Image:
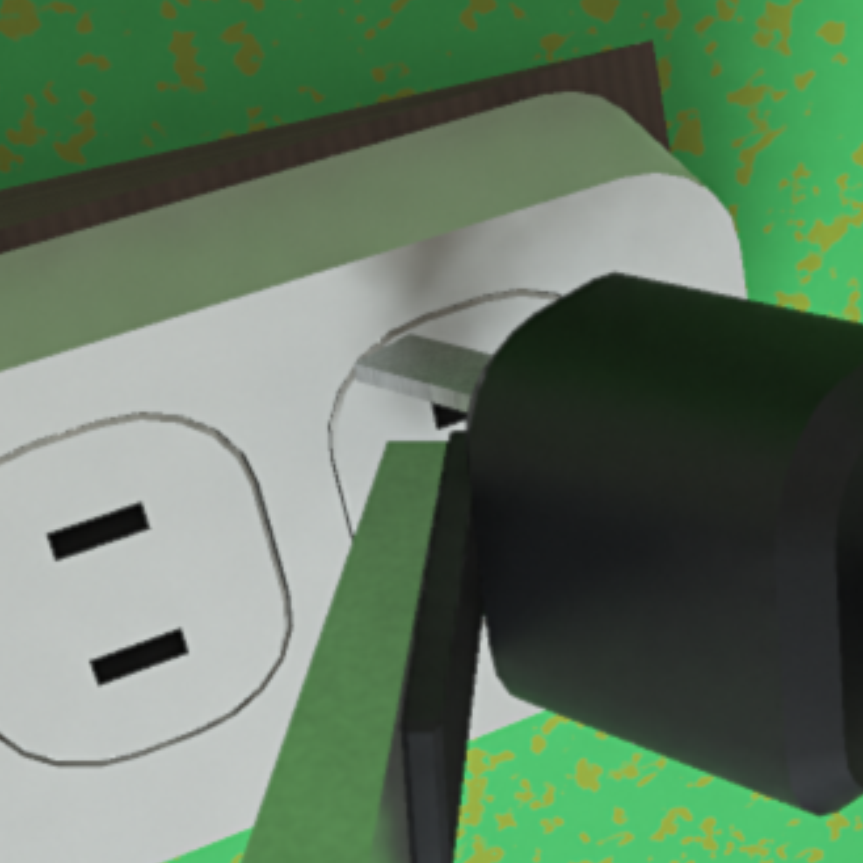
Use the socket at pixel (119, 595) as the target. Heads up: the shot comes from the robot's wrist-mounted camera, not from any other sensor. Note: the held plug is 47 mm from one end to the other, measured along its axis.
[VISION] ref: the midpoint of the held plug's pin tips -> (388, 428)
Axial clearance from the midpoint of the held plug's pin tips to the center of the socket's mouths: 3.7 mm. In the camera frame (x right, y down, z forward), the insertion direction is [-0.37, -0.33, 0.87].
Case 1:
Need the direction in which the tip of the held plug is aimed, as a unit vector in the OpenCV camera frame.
[-0.81, -0.11, 0.58]
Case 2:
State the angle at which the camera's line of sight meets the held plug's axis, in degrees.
49°
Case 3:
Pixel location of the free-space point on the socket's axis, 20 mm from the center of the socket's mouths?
(154, 754)
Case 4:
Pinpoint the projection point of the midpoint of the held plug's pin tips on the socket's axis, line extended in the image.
(125, 621)
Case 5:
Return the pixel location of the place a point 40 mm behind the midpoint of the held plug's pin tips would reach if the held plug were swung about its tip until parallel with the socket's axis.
(551, 744)
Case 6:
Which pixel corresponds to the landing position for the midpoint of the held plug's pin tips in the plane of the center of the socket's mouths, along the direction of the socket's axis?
(377, 406)
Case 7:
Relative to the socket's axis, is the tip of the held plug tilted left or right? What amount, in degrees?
left, 33°
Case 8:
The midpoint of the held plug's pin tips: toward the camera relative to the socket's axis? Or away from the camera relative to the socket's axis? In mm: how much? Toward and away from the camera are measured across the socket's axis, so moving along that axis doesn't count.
toward, 8 mm
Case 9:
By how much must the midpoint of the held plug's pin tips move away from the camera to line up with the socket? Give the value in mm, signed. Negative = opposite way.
+8
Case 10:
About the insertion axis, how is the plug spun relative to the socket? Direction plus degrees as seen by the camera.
CW 8°
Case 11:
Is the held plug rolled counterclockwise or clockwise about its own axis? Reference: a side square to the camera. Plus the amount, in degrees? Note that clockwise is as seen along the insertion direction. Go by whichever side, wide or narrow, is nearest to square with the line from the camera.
counterclockwise, 35°
